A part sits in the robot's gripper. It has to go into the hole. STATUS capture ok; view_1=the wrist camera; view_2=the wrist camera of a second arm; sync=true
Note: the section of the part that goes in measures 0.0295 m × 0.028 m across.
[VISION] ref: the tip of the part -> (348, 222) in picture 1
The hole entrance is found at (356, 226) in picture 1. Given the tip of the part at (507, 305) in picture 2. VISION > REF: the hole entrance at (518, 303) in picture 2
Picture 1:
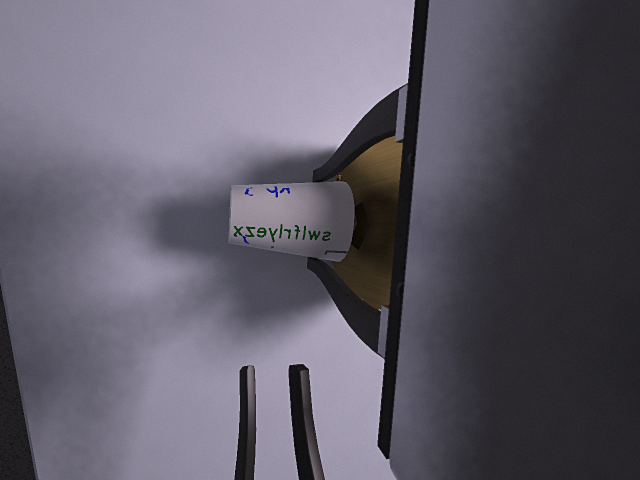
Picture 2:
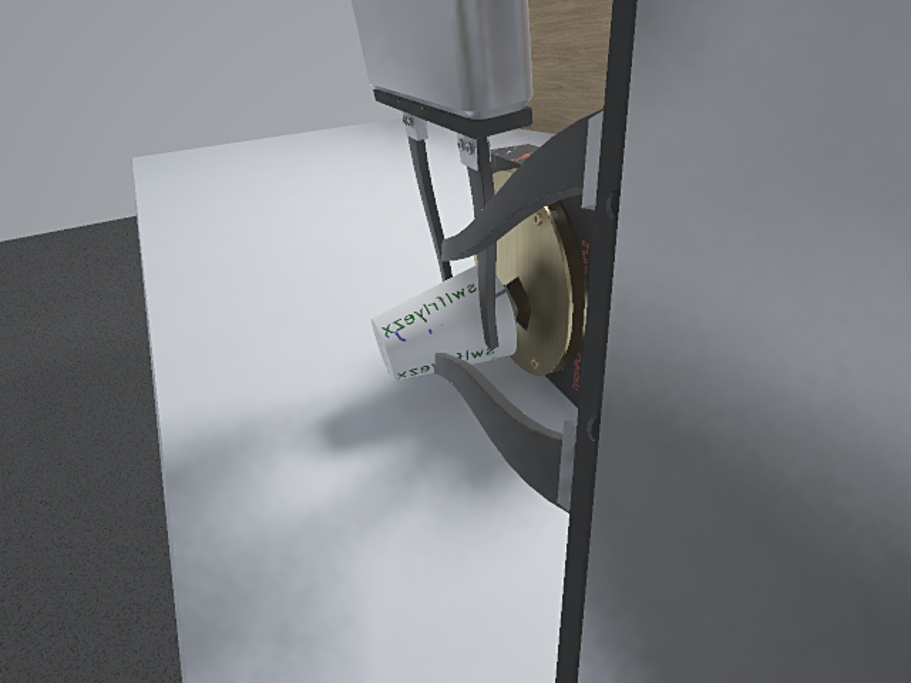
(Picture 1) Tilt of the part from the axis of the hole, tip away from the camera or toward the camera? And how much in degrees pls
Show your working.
If it were straight, the part would be seen about 60° from end-on
It's seen about 66° from end-on
Its back end leans 66 - 60 = 6° away from the camera, so its tip points toward the camera
=> toward, 6 deg
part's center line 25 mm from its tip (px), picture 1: (313, 220)
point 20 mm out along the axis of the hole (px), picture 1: (330, 223)
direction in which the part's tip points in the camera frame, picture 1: [0.95, 0.04, 0.32]
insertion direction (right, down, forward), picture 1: [0.91, 0.05, 0.41]
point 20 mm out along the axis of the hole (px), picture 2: (487, 311)
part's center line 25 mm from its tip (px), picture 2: (468, 319)
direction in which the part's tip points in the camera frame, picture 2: [0.91, -0.33, 0.24]
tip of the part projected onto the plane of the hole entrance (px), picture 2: (516, 302)
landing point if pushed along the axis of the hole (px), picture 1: (355, 223)
